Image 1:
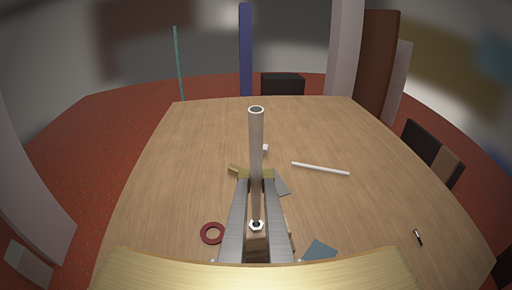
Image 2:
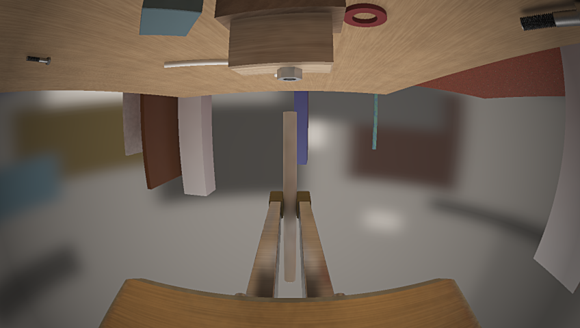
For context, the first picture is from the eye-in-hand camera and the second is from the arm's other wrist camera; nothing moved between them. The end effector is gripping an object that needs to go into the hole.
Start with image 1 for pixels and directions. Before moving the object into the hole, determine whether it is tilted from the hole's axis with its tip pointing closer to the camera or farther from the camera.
Farther

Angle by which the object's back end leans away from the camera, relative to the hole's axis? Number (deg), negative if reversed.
-6.0

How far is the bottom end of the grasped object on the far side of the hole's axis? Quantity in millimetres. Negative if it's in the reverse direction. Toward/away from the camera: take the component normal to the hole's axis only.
-7.5

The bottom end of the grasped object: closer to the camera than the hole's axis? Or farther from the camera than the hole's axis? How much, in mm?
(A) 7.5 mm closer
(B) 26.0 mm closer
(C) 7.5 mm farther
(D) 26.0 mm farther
A
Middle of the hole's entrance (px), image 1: (256, 224)
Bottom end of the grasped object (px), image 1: (255, 217)
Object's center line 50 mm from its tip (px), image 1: (255, 192)
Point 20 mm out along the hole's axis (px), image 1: (256, 215)
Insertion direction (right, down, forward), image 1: [0.00, 0.82, 0.57]
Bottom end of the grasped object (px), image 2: (290, 112)
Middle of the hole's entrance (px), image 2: (289, 79)
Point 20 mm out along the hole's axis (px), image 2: (289, 105)
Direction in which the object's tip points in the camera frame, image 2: [0.00, -0.99, -0.10]
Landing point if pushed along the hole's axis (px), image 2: (290, 77)
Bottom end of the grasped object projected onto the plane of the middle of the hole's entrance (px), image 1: (255, 229)

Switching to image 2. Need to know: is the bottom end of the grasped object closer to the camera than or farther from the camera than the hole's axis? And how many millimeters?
Closer, 7.5 mm

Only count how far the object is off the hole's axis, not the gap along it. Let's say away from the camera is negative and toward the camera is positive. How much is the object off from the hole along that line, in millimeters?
+7.5 mm
